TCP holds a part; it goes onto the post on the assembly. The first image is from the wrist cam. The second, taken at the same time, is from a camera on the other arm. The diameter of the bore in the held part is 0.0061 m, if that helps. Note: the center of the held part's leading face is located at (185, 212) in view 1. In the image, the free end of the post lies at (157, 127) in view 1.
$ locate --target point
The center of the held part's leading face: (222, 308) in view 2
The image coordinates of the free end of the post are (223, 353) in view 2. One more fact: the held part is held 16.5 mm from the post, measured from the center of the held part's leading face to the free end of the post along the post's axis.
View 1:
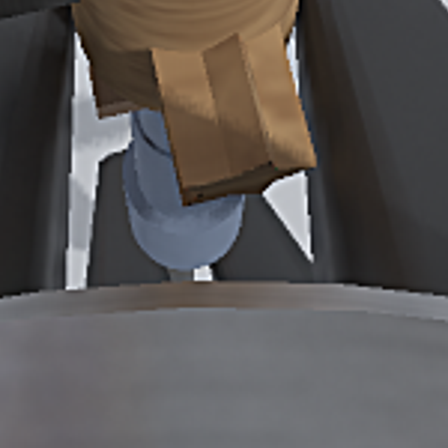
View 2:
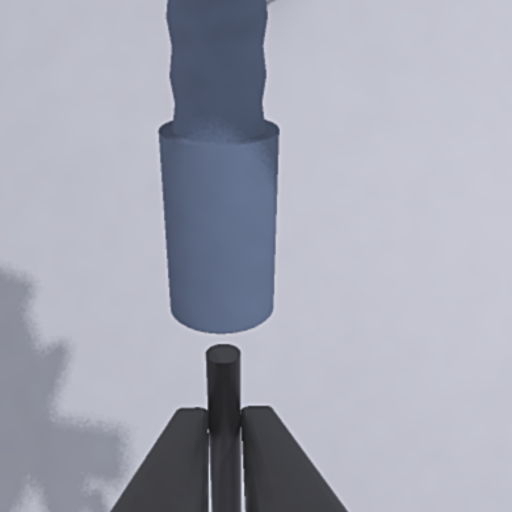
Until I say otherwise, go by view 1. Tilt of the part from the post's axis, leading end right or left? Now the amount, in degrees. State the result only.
0 deg
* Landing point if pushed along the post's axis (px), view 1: (186, 239)
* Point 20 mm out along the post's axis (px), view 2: (220, 235)
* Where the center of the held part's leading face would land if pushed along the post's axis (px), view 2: (224, 410)
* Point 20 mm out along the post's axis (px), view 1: (153, 84)
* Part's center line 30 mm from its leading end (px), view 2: (217, 47)
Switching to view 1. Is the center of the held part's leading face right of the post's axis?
Yes
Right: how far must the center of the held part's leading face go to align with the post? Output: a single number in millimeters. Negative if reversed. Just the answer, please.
-3.9
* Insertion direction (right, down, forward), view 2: [0.01, 0.83, 0.55]
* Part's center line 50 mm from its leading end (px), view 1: (185, 96)
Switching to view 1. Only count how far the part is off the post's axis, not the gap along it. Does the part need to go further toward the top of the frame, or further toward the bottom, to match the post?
Further toward the top
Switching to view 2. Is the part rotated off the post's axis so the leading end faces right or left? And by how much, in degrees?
0 deg
